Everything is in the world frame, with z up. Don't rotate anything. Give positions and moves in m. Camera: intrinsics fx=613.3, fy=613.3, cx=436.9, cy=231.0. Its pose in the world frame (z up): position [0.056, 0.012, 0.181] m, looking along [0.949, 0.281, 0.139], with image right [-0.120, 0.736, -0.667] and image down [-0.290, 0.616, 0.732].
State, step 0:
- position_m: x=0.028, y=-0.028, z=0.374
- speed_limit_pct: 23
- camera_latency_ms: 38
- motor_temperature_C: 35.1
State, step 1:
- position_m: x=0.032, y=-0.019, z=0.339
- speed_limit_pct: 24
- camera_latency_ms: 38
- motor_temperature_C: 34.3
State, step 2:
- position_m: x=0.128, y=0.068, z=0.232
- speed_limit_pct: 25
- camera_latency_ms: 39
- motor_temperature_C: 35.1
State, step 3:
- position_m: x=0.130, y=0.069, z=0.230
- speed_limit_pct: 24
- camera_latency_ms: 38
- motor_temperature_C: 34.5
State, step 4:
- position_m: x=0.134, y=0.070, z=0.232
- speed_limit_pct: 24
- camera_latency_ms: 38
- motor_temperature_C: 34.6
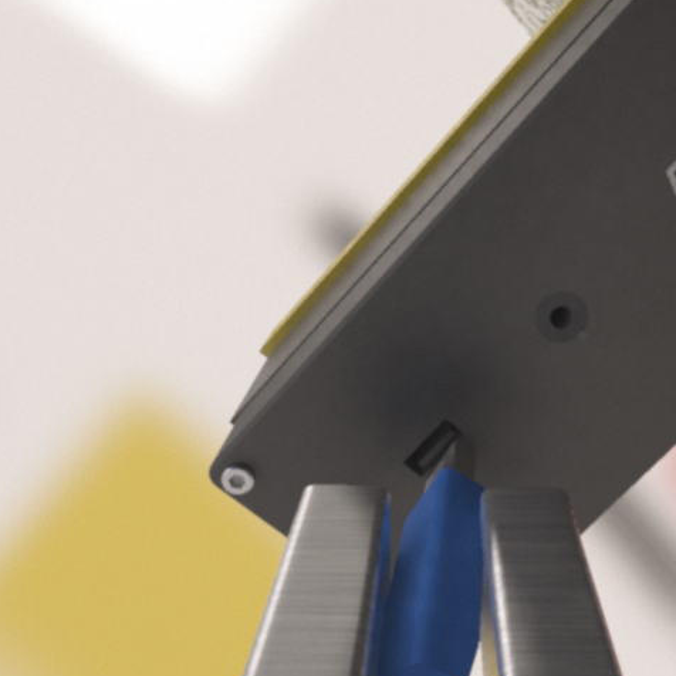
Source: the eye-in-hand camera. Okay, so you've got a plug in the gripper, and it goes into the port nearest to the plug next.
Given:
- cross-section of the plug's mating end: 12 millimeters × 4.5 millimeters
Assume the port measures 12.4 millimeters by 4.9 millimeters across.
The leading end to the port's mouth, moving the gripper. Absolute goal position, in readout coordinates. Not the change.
x=0.135, y=0.066, z=0.232
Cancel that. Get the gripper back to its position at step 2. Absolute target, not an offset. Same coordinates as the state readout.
x=0.128, y=0.068, z=0.232
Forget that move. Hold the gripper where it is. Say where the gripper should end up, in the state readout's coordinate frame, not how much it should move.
x=0.134, y=0.070, z=0.232
